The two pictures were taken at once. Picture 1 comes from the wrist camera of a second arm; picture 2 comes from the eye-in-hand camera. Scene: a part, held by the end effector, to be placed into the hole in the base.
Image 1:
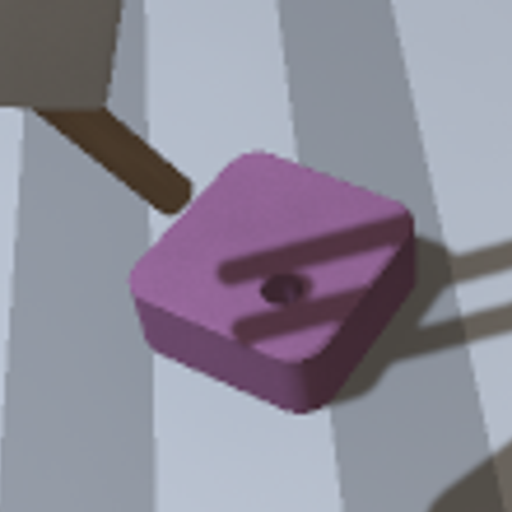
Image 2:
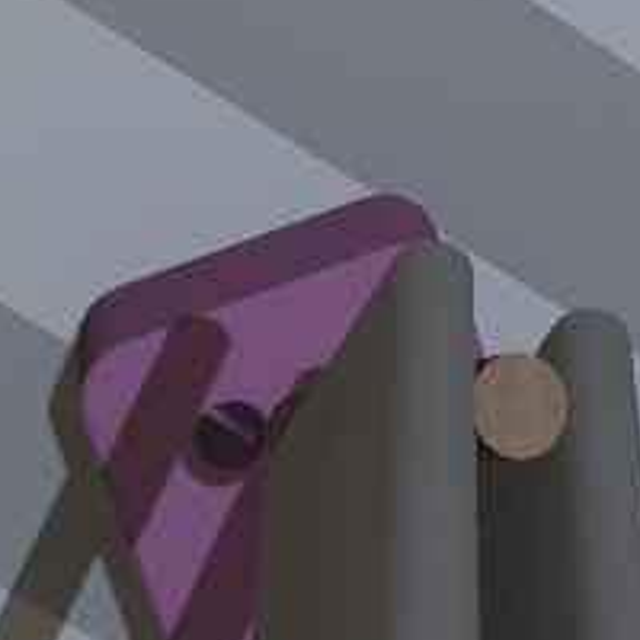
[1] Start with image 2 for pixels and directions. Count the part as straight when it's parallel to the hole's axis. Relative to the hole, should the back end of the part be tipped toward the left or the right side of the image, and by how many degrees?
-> Toward the left side, 15 degrees
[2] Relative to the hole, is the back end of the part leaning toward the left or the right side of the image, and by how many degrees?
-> Toward the right side, 15 degrees
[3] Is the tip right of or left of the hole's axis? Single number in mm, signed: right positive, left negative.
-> 5.9
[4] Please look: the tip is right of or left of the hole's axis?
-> right
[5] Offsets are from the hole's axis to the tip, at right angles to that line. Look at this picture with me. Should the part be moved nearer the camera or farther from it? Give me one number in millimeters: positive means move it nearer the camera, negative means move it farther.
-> -11.4 mm
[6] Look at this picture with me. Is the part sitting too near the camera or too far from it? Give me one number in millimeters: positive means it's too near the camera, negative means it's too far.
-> +11.4 mm
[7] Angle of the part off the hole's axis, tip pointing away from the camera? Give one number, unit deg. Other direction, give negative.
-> 24
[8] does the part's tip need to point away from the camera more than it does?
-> no
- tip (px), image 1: [175, 196]
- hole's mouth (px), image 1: [281, 287]
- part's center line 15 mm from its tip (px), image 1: [105, 139]
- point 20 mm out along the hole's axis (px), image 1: [266, 197]
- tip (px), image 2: [303, 432]
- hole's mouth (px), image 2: [232, 437]
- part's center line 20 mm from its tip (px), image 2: [382, 422]
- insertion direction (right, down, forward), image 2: [-0.17, -0.15, 0.97]
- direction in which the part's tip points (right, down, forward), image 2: [-0.33, 0.30, 0.89]
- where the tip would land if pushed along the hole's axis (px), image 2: [271, 305]
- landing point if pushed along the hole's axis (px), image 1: [205, 317]
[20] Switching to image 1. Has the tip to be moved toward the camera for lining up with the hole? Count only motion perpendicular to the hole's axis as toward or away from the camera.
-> no
